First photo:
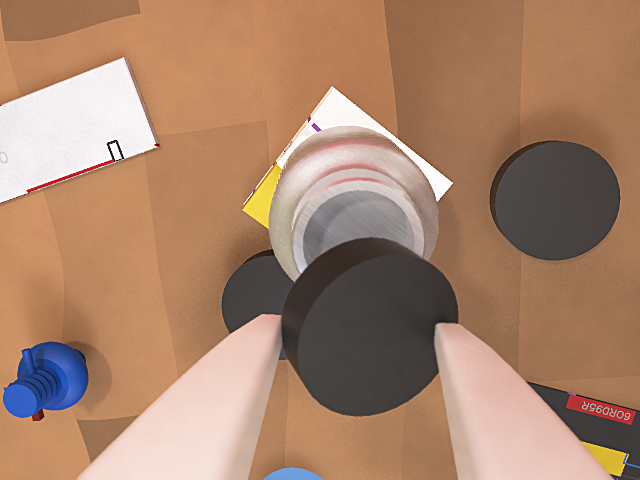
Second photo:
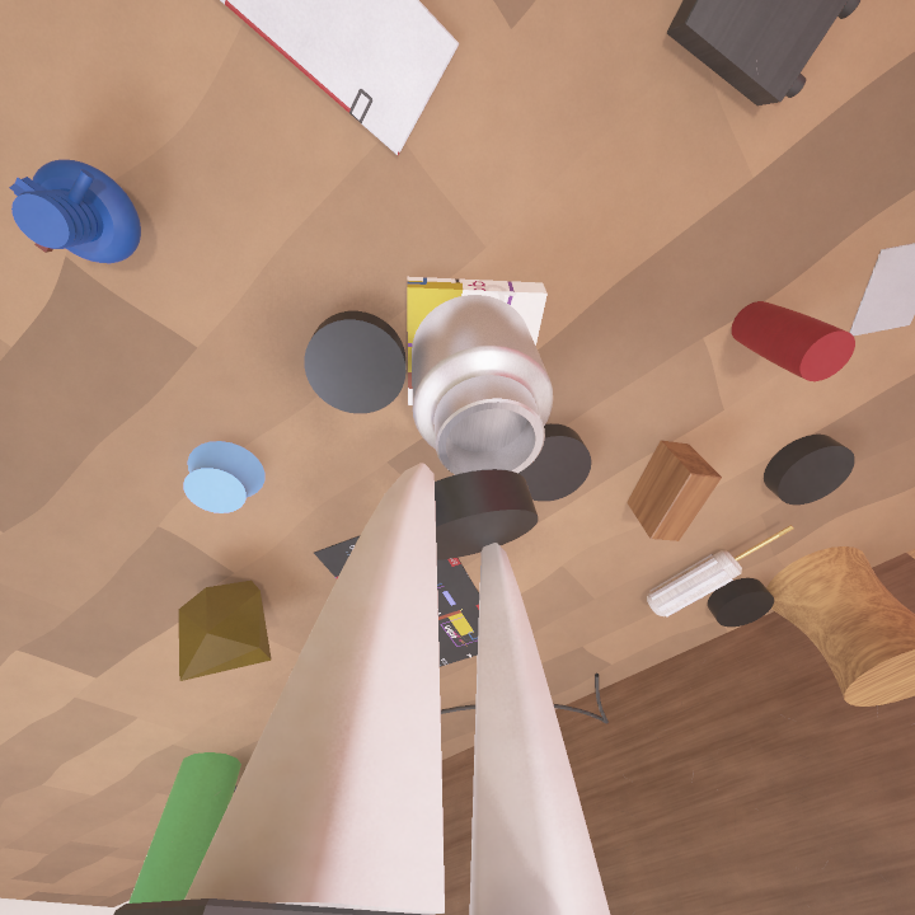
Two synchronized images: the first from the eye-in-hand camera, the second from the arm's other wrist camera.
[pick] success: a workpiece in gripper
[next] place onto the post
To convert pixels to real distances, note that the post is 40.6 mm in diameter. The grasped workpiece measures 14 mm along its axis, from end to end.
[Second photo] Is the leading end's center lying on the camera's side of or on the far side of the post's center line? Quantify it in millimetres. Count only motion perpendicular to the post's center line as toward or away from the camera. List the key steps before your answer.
The second photo: leading end at (463, 500), post at (490, 445)
The first photo: leading end at (359, 315), post at (358, 245)
Let g be the gap along the axis, d the offset away from the second photo's camera, and s the offset to the right in the second photo
s ≈ -12.9 mm
In the second photo it looks 16.5 mm out along the axis: 0.68 g + 0.74 d + 0.04 s = 16.5
In the first photo it looks -4.3 mm across the axis (right is positive): 0.78 d + 0.63 s = -4.3
Solving: g = 19.7 mm, d = 4.9 mm
Answer: Far side, 4.9 mm
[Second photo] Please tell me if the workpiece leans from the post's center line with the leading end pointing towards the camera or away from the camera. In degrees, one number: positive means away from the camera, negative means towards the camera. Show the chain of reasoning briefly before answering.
Leading end at (463, 500)
10 mm back along its center line: (470, 527)
If it were straight, that would be at (465, 523)
The difference has a component of 6.4 px away from the camera
At about 1.85 px/mm, that's 6.4 / 1.85 = 3.5 mm
Its back end leans asin(3.5 / 10) = 20° that way, so its leading end points towards the camera
Answer: -20
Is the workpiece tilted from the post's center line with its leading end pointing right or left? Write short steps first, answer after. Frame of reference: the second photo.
Leading end at (463, 500)
10 mm back along its center line: (470, 527)
If it were straight, that would be at (465, 523)
The difference has a component of 3.2 px right
At about 3.01 px/mm, that's 3.2 / 3.01 = 1.1 mm
Its back end leans asin(1.1 / 10) = 6° that way, so its leading end points left
Answer: Left
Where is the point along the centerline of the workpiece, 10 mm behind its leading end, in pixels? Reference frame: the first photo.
(375, 332)
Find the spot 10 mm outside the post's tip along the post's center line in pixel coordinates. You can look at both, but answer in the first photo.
(361, 255)
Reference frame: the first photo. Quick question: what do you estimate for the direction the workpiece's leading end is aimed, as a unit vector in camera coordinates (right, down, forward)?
[-0.36, -0.32, 0.88]
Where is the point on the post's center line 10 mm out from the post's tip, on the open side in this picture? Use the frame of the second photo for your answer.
(494, 464)
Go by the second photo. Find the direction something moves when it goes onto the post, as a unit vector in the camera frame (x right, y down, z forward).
[-0.09, -0.70, 0.71]
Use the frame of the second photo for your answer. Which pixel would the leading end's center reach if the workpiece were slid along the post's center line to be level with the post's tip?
(458, 460)
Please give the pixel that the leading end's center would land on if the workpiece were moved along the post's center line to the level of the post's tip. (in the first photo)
(354, 288)
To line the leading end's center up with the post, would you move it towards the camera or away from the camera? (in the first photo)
Towards
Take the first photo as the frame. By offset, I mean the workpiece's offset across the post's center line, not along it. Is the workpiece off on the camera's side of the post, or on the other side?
the other side
